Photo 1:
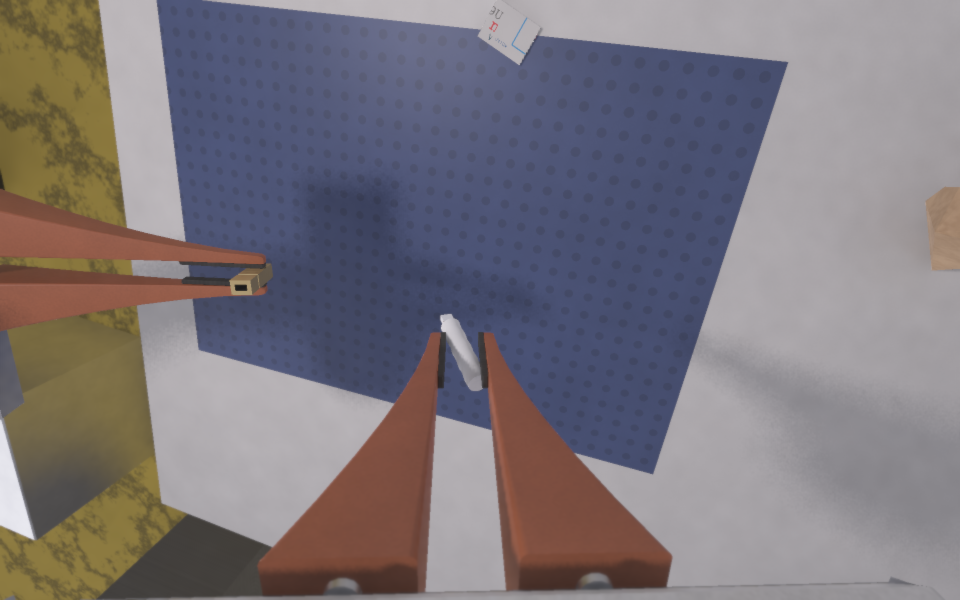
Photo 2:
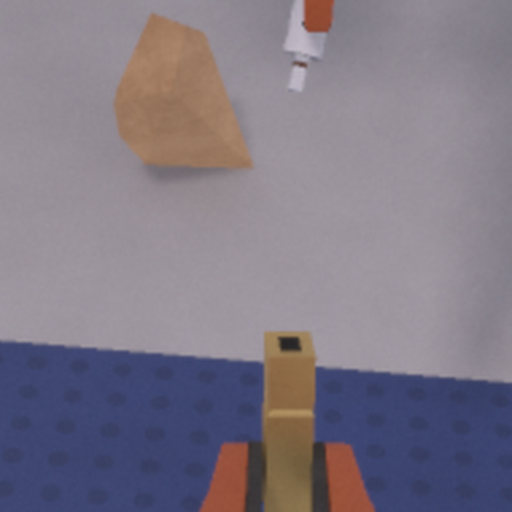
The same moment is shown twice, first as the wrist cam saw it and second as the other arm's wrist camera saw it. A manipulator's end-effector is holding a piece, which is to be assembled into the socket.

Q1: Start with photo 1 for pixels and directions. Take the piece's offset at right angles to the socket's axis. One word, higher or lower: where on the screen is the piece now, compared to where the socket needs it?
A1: lower
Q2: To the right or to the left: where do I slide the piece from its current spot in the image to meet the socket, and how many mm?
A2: To the left, 78 mm
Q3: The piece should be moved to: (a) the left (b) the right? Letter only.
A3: a
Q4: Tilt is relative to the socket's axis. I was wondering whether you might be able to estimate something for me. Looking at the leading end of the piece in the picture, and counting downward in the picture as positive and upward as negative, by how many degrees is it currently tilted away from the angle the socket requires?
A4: -13.4°
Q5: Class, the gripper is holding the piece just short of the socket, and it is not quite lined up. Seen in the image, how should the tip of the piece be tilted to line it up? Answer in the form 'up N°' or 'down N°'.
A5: down 13.4°
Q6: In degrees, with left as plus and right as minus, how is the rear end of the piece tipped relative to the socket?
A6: -16.5°
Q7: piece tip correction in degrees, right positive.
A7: 16.5
